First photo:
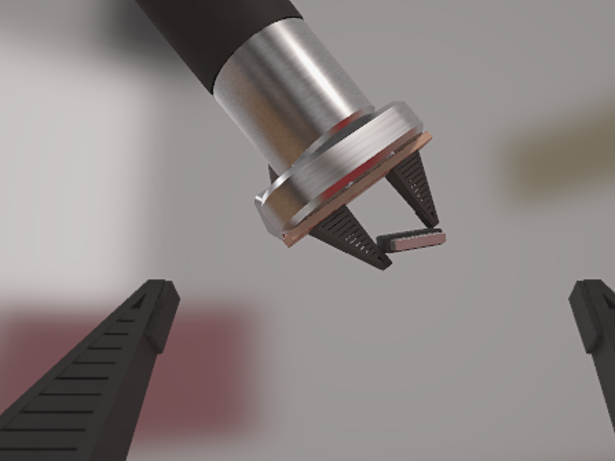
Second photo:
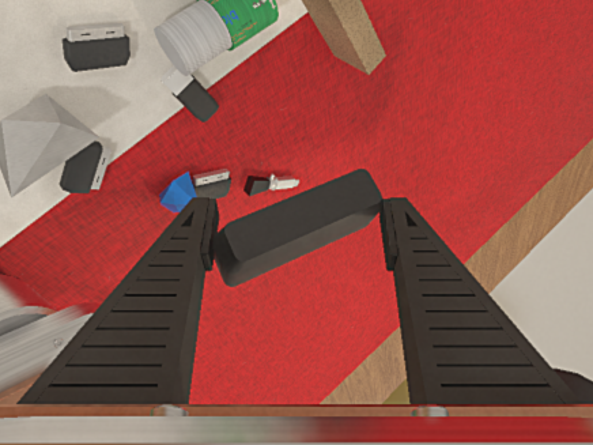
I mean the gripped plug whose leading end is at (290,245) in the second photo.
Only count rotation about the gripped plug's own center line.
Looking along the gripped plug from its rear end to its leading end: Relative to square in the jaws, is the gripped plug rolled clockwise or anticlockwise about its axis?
anticlockwise

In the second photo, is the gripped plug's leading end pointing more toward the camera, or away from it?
away
